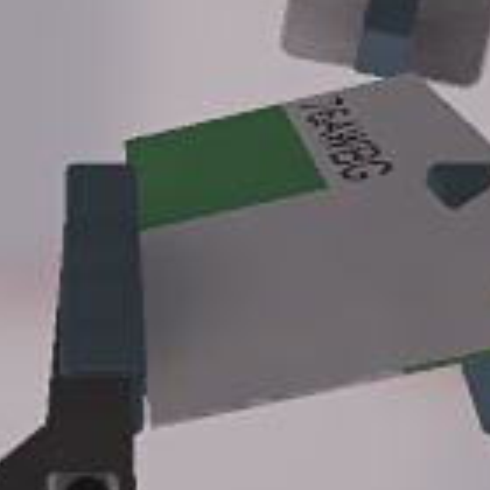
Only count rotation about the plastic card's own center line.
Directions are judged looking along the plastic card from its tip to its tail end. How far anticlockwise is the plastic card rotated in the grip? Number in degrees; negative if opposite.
-14
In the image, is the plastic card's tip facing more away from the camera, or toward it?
away
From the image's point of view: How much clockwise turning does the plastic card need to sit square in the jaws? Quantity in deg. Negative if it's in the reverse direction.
14
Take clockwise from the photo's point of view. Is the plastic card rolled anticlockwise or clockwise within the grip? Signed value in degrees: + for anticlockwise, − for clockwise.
14
